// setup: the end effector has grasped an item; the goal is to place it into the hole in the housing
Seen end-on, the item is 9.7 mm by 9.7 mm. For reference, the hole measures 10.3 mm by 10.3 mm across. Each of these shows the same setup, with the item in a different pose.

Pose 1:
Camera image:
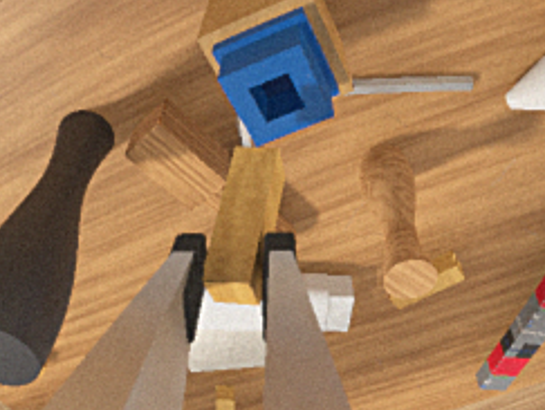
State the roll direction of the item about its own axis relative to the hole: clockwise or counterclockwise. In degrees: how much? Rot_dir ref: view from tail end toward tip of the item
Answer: 17° clockwise
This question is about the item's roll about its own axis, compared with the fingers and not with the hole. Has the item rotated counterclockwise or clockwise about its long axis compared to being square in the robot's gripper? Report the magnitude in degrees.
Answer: 9° counterclockwise
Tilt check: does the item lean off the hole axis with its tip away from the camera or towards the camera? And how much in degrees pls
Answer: 19° towards
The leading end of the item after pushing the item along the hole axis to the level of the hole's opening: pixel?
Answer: (262, 122)
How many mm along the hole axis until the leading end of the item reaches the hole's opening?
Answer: 17.1 mm

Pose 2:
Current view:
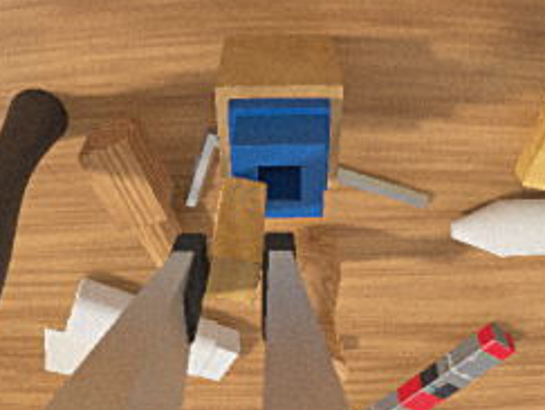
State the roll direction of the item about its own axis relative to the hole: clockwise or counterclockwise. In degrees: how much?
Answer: 14° clockwise
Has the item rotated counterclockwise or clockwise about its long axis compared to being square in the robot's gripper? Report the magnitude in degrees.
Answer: 14° clockwise
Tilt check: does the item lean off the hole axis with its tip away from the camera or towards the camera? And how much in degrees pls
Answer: 9° away
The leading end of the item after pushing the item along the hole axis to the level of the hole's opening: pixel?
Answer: (241, 192)
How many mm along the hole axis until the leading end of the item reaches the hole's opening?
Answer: 1.9 mm

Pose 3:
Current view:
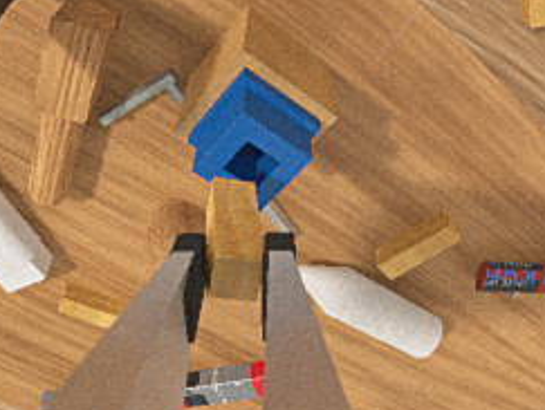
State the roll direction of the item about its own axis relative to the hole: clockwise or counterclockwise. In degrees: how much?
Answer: 26° counterclockwise
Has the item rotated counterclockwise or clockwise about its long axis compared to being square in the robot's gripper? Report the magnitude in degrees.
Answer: 13° clockwise
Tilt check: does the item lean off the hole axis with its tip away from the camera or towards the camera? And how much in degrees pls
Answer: 10° away
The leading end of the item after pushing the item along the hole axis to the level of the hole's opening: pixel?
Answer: (232, 175)
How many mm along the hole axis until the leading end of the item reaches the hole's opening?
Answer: 9.0 mm
